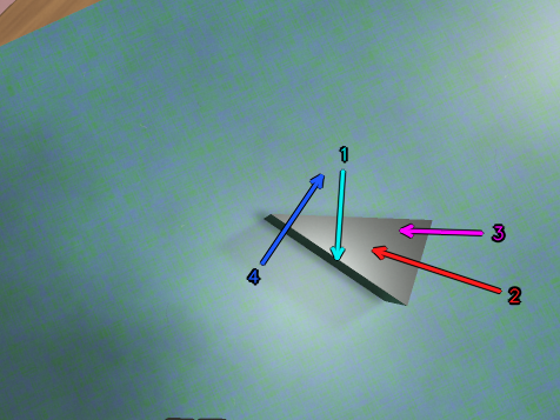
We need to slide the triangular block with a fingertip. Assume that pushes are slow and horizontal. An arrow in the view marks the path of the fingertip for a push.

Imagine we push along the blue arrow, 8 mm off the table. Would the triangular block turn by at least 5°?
Yes.
